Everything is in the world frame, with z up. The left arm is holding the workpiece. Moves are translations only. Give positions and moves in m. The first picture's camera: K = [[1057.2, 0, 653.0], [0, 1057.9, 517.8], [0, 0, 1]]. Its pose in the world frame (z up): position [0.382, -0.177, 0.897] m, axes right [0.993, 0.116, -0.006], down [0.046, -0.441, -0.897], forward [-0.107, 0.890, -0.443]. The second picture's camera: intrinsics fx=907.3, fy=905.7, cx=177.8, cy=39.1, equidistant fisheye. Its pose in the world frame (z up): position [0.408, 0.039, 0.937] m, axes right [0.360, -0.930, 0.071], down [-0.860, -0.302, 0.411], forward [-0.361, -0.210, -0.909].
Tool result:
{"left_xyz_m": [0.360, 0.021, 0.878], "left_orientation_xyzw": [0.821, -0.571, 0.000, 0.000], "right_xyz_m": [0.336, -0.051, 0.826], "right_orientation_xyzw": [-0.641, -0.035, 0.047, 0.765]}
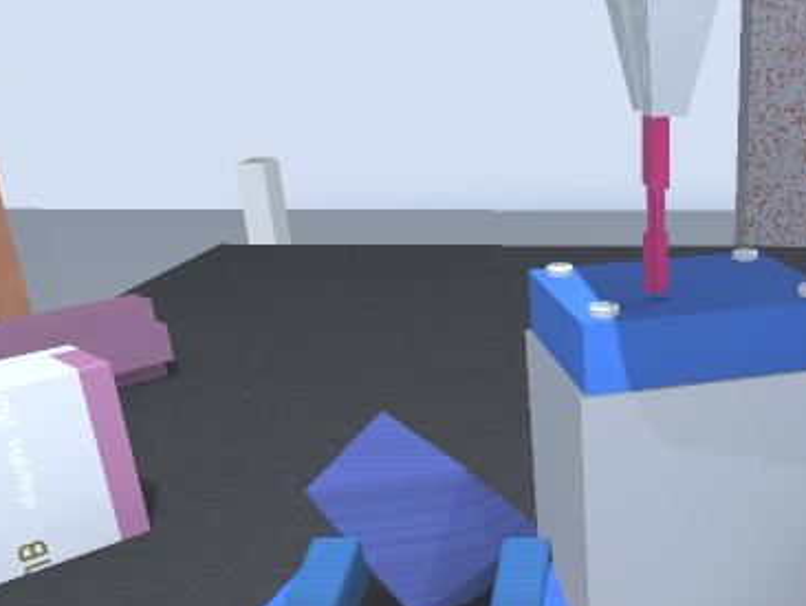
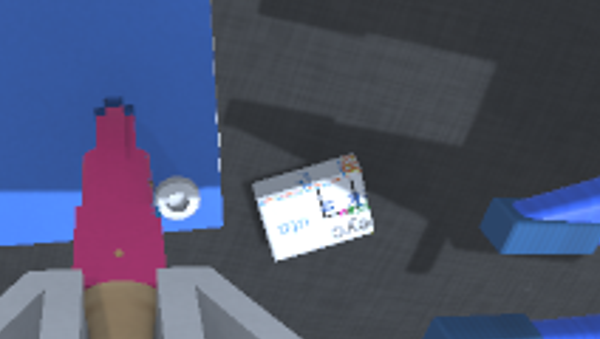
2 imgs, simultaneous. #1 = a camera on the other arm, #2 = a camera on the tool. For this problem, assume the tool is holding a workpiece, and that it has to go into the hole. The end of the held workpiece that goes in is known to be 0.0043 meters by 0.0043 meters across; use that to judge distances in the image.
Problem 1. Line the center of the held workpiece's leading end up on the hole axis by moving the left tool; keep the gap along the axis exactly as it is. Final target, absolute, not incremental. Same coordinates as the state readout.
[0.360, 0.021, 0.878]

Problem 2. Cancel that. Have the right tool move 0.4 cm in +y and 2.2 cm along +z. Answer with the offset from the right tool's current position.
[0.000, 0.004, 0.022]
